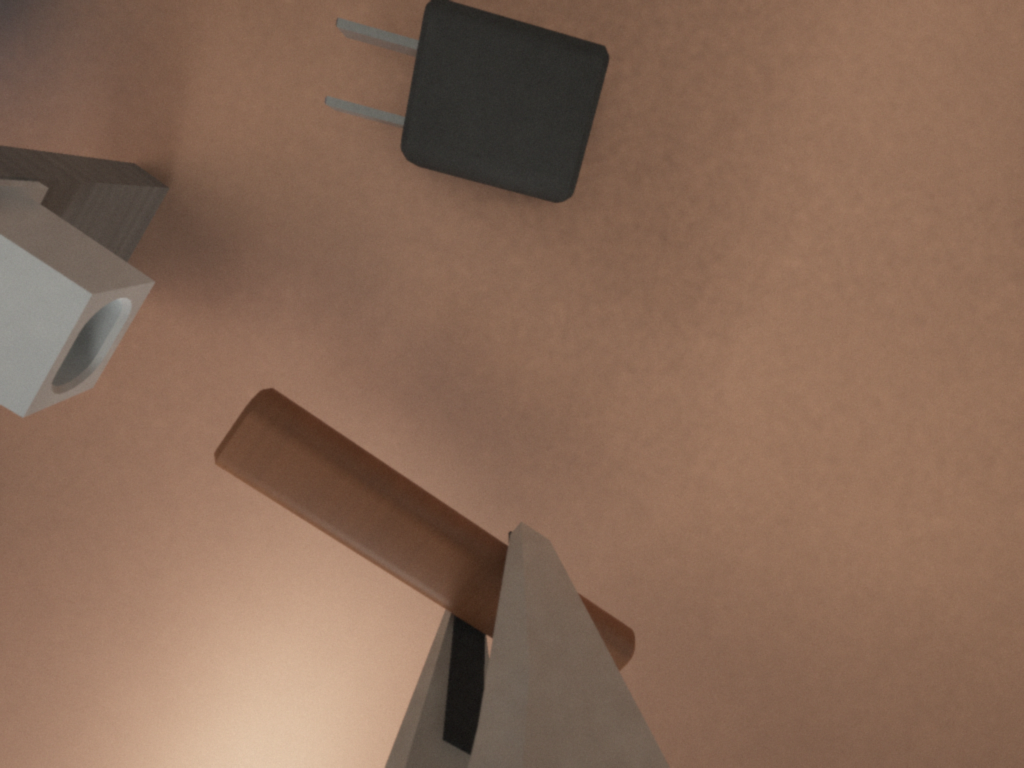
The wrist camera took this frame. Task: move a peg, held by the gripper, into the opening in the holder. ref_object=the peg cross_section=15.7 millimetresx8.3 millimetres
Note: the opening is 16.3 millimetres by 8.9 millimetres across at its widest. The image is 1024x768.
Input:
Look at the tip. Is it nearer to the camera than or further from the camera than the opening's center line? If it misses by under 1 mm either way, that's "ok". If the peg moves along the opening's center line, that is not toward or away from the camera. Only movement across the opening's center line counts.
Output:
Further

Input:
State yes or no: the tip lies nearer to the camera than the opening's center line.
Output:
No

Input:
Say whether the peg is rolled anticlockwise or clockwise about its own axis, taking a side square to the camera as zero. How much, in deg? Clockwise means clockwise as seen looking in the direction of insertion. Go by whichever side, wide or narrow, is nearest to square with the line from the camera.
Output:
Anticlockwise, 31°

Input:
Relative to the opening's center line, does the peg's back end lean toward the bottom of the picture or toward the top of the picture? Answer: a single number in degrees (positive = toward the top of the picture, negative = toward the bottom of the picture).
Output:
0

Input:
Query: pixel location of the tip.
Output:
(238, 422)

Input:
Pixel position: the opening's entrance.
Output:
(92, 346)

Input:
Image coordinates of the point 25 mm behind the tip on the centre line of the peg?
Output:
(369, 507)

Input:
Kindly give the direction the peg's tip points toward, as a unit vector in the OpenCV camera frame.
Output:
[-0.79, -0.58, -0.19]

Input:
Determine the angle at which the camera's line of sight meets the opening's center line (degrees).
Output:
70°

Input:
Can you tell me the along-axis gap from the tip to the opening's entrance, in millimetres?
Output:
23 mm

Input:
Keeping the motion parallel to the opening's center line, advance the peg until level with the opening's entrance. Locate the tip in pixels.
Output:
(106, 337)
